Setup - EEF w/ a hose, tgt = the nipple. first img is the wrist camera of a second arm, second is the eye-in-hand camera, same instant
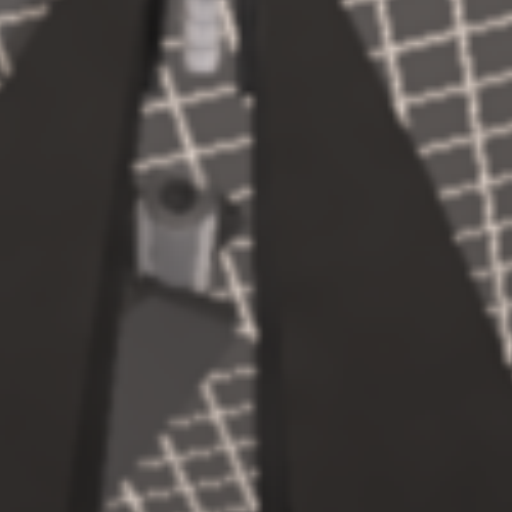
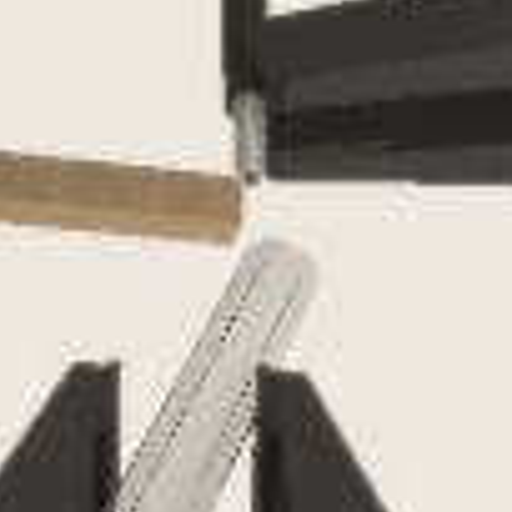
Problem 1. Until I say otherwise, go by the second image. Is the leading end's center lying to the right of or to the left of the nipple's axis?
Right
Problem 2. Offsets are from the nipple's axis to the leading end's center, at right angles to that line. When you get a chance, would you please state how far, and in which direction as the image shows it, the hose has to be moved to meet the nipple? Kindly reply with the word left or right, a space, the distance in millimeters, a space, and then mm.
left 3.4 mm
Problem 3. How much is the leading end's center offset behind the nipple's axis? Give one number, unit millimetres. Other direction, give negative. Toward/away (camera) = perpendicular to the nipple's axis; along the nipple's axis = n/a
-1.8
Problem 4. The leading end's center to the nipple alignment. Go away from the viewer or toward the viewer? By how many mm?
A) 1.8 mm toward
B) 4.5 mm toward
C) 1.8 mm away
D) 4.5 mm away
C
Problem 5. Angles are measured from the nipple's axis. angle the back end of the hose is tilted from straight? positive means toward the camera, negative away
+5°
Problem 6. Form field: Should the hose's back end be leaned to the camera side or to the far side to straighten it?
The back end should be leaned 5° to the far side.
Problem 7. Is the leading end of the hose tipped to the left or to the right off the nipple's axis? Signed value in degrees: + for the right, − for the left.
20
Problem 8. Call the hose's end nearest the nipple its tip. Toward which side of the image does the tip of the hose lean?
Right
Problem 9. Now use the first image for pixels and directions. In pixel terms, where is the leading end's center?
(178, 195)
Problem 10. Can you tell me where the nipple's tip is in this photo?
(201, 62)
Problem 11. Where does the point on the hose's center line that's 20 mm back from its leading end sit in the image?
(174, 249)
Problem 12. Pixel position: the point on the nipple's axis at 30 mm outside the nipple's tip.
(196, 230)
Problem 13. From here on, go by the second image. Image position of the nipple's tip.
(250, 178)
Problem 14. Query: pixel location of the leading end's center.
(281, 270)
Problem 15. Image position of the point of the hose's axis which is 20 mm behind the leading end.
(226, 379)
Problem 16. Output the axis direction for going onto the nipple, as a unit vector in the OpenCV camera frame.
[0.00, -0.70, 0.71]
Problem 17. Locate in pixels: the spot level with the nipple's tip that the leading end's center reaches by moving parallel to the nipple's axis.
(276, 166)
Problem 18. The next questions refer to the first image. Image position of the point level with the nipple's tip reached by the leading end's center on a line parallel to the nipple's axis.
(180, 80)
